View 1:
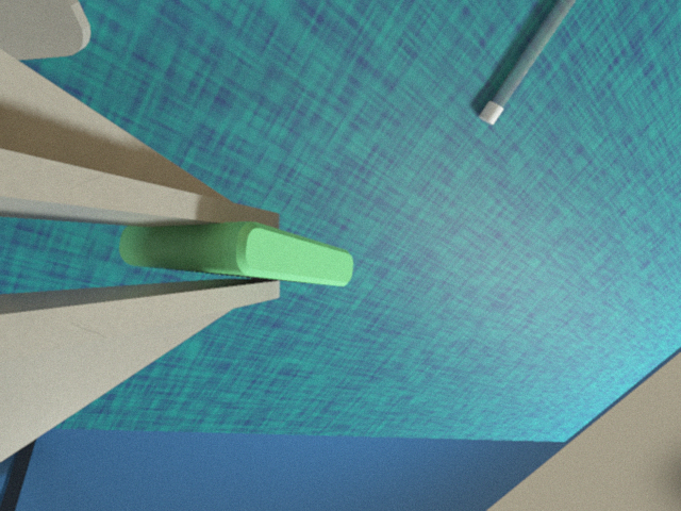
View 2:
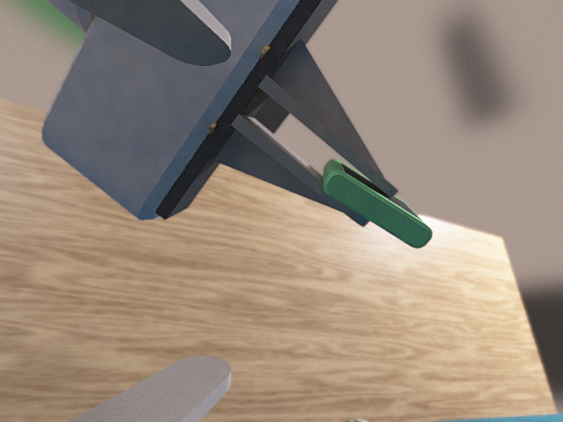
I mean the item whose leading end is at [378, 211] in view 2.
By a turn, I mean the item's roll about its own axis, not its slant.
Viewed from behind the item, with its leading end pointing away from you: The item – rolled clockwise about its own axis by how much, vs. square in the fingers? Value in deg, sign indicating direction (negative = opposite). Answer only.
7.3

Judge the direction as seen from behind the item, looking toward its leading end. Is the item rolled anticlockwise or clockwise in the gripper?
clockwise

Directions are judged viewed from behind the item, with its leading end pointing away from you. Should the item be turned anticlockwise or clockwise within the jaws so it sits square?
anticlockwise

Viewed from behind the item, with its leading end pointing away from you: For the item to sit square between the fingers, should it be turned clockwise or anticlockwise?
anticlockwise
